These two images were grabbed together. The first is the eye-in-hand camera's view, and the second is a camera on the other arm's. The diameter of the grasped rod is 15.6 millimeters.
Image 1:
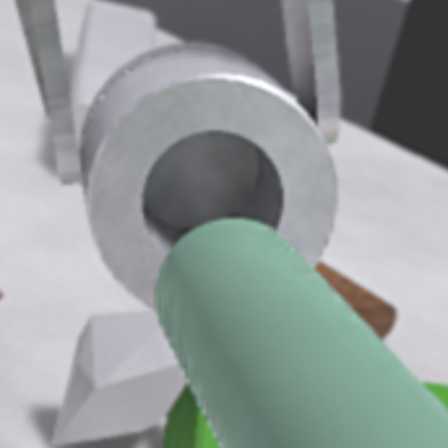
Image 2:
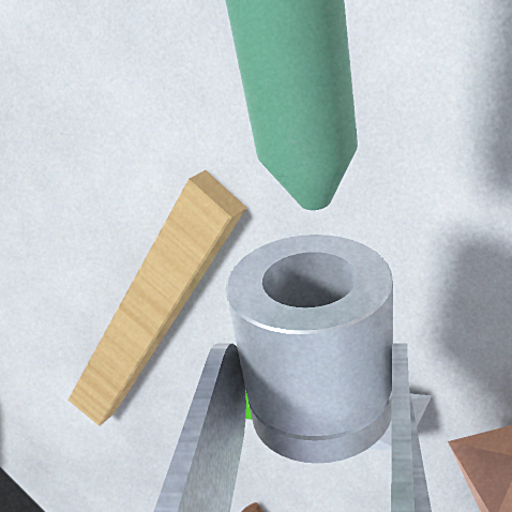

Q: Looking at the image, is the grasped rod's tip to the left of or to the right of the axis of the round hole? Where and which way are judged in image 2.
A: Right

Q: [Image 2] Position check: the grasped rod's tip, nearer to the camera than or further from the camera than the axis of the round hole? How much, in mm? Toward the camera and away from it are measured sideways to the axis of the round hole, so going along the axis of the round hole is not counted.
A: 5.2 mm further

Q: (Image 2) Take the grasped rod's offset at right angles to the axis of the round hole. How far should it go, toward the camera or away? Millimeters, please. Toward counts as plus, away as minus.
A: +5.2 mm
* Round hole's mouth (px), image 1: (213, 201)
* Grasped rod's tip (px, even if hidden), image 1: (217, 274)
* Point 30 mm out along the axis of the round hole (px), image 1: (245, 263)
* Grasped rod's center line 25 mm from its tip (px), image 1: (258, 334)
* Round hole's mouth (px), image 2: (309, 278)
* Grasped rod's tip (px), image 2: (315, 202)
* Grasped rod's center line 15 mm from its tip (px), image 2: (302, 111)
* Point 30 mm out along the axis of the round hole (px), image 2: (291, 100)
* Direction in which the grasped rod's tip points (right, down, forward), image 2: [0.05, 0.71, 0.70]
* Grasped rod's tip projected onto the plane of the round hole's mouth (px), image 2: (320, 260)
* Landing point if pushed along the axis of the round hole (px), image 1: (206, 251)
